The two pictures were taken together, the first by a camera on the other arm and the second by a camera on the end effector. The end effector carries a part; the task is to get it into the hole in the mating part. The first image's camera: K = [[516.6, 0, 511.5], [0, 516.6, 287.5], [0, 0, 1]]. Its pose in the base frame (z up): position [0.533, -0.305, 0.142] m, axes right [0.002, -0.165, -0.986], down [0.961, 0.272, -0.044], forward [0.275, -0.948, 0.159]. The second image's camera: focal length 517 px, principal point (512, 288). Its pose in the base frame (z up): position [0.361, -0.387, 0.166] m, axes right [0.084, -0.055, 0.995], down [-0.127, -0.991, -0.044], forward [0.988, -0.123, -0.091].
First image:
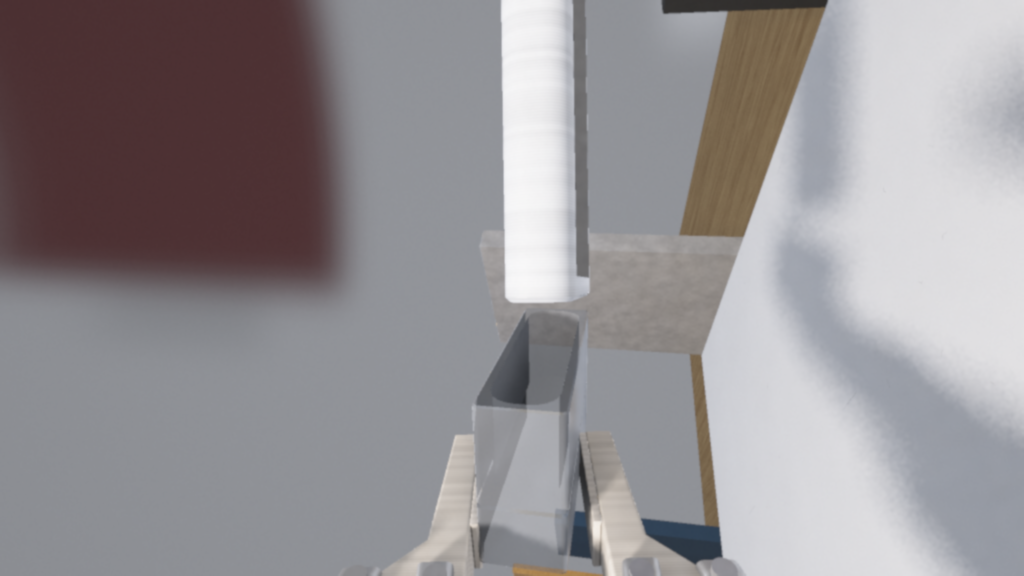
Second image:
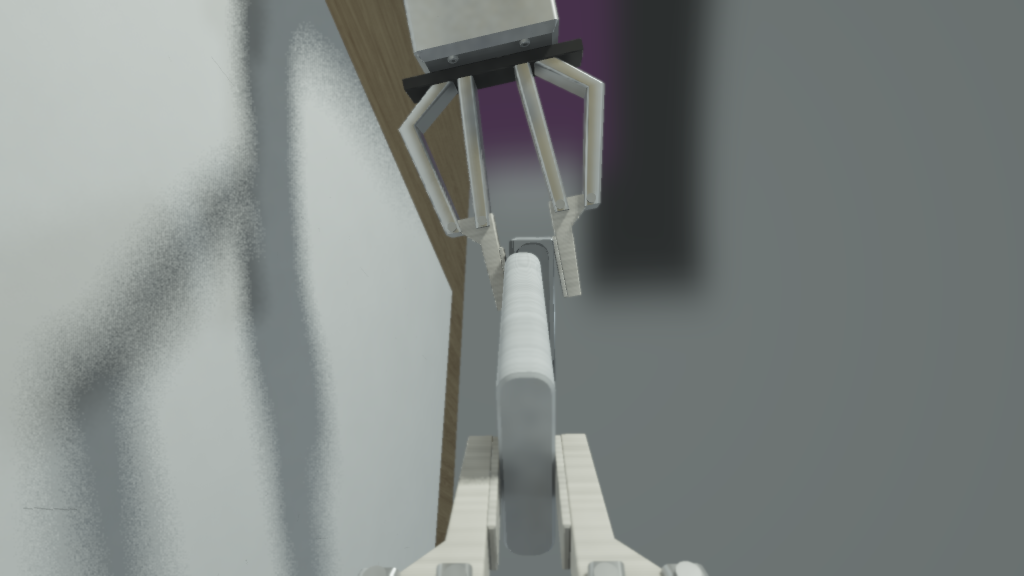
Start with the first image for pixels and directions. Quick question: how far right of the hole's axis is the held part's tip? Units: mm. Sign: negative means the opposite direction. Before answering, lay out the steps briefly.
Leading end at (555, 298), hole at (542, 347)
Gap along the axis ≈ 13.1 mm
Pushed straight in, it lands at (555, 347)
Its miss has a component of 12.9 px right
Scale that way ≈ 3.96 px/mm
Offset = 12.9 / 3.96 = 3.3 mm
So: +3.3
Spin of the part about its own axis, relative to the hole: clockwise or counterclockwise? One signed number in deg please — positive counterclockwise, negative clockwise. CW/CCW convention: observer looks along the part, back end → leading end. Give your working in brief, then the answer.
Across its leading end, its midline runs from (530, 298) to (580, 297)
Matched to the hole, that would run from (530, 298) to (580, 297)
So it's rolled about 0°
So: 0
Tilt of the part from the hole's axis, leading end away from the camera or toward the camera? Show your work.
If it were straight, the part would be seen about 73° from end-on
It's seen about 88° from end-on
Its back end leans 88 - 73 = 15° away from the camera, so its leading end points toward the camera
So: Toward
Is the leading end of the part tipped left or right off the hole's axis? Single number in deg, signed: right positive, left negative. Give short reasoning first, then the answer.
Leading end at (555, 298)
50 mm back along its center line: (552, 94)
If it were straight, that would be at (555, 80)
The difference has a component of 2.6 px left
At about 4.32 px/mm, that's 2.6 / 4.32 = 0.6 mm
Its back end leans asin(0.6 / 50) = 1° that way, so its leading end points right
So: +1
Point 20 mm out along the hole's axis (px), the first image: (541, 270)
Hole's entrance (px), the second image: (532, 312)
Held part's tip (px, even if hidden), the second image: (523, 319)
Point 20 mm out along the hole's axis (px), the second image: (531, 321)
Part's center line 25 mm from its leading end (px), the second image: (524, 348)
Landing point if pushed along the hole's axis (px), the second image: (525, 313)
